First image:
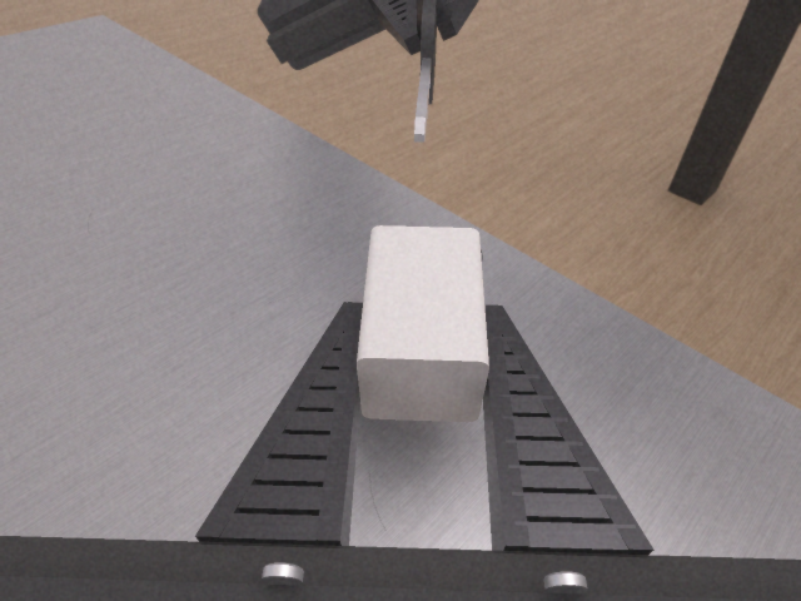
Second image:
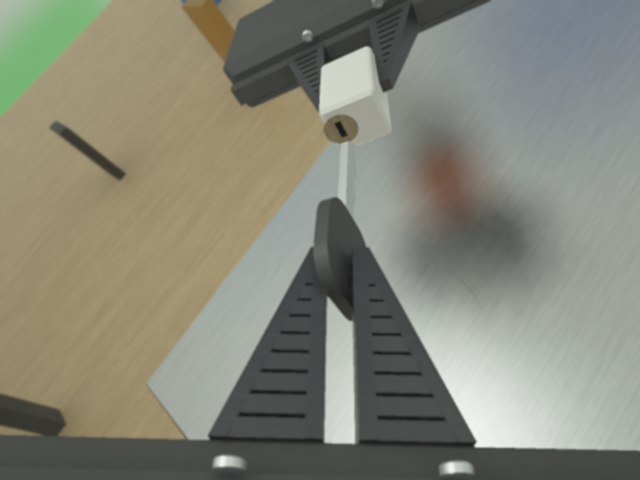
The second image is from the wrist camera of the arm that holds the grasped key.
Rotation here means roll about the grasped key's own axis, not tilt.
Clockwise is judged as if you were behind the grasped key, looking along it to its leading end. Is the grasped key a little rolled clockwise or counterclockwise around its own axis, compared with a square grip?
Counterclockwise
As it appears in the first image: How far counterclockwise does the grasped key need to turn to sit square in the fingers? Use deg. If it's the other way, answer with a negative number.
+25
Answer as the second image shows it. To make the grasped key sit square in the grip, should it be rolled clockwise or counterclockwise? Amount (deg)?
Clockwise, 25°
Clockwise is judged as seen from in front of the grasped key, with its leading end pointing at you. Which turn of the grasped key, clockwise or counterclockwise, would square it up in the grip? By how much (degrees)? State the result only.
Counterclockwise, 25°
